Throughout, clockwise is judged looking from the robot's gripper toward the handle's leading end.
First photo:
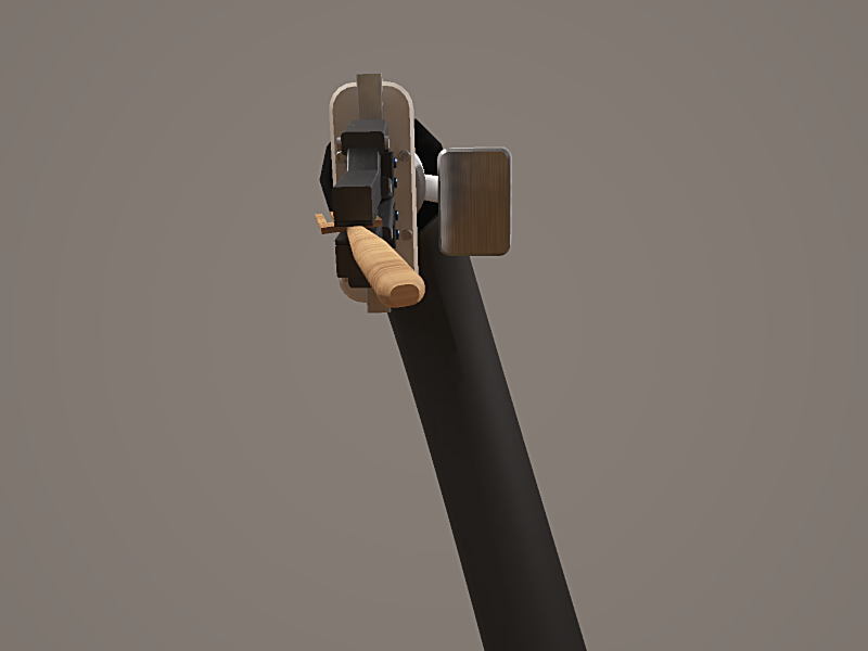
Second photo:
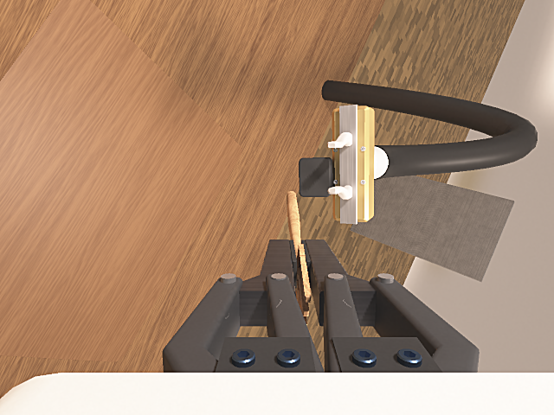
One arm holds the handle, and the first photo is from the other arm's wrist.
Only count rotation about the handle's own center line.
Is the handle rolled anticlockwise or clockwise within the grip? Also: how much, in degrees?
5° clockwise
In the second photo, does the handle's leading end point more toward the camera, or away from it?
away
